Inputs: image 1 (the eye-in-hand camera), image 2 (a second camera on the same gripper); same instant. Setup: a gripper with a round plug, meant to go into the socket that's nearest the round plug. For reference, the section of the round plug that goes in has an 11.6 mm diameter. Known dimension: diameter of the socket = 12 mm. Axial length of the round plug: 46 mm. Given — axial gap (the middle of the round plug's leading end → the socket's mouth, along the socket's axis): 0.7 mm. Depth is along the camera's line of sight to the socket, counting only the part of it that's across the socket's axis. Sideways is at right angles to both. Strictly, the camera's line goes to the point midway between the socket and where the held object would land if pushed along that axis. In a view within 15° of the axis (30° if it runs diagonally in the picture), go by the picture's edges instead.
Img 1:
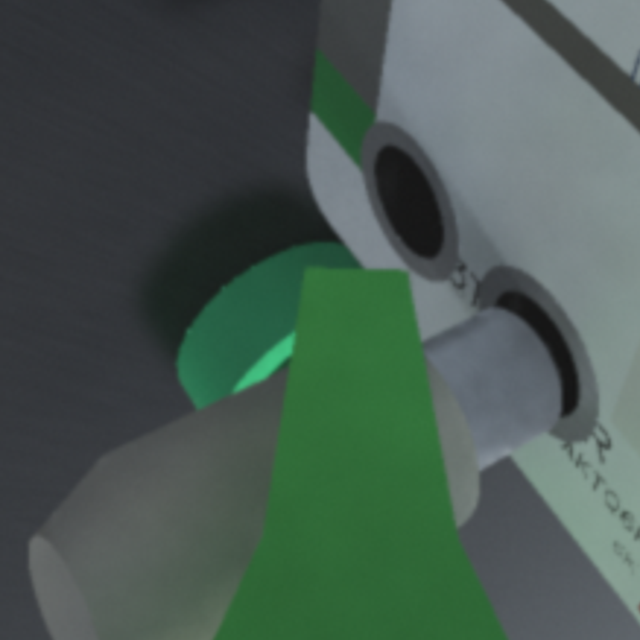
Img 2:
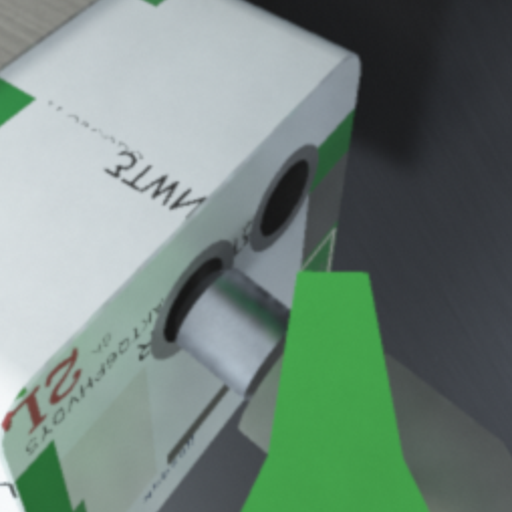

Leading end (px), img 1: (527, 363)
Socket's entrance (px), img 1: (535, 353)
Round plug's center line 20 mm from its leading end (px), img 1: (351, 458)
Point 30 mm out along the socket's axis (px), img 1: (241, 508)
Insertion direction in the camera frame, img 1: [0.84, -0.30, 0.44]
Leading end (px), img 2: (198, 298)
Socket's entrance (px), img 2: (194, 299)
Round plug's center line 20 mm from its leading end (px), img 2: (326, 401)
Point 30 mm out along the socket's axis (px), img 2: (403, 431)
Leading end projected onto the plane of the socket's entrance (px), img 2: (194, 295)
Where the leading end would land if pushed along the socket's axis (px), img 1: (533, 359)
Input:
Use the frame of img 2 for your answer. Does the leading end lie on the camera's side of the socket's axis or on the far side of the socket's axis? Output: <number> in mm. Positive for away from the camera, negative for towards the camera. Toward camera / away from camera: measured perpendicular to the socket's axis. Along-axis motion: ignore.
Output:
-0.9
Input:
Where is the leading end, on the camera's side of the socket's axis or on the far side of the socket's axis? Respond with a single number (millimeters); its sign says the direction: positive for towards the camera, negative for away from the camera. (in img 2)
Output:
0.9
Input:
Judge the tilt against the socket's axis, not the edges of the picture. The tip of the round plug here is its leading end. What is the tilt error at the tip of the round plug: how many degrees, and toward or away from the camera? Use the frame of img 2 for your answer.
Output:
5° toward the camera
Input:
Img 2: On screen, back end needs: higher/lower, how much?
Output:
Higher, 6°
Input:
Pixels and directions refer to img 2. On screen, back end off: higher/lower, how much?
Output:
Lower, 6°
